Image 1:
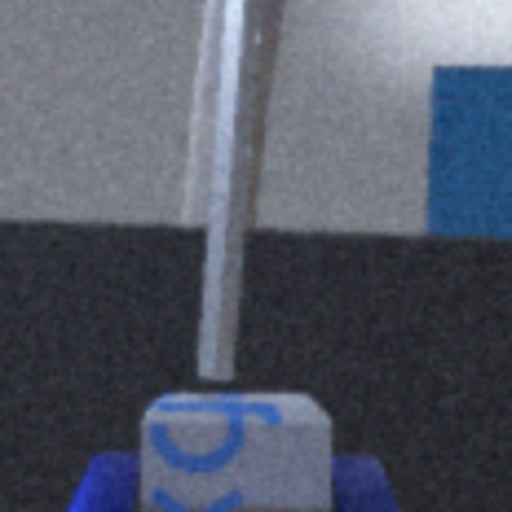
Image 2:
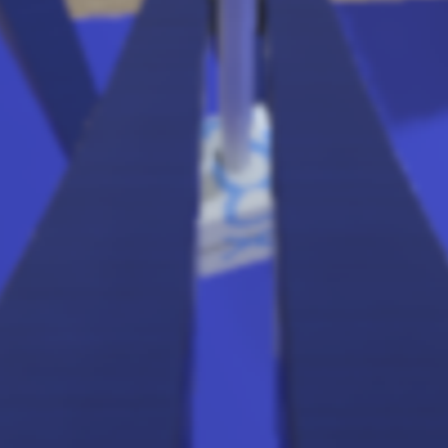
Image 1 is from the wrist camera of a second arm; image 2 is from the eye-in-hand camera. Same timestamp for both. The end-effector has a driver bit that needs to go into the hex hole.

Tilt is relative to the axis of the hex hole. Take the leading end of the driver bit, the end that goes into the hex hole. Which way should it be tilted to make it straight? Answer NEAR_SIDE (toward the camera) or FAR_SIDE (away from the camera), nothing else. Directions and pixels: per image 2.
NEAR_SIDE
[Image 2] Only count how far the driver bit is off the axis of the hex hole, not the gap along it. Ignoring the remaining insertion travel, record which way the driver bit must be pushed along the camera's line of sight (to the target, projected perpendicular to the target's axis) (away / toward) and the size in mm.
Away, 1.8 mm
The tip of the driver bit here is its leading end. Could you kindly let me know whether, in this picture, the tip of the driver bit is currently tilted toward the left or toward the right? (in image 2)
The tip is tilted toward the right.
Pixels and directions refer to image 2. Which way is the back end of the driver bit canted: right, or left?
It's canted left.
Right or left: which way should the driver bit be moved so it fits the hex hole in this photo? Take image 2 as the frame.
left
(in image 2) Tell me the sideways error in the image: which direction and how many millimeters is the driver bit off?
Right, 0.9 mm
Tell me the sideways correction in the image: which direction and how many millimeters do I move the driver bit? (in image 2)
Left, 0.9 mm
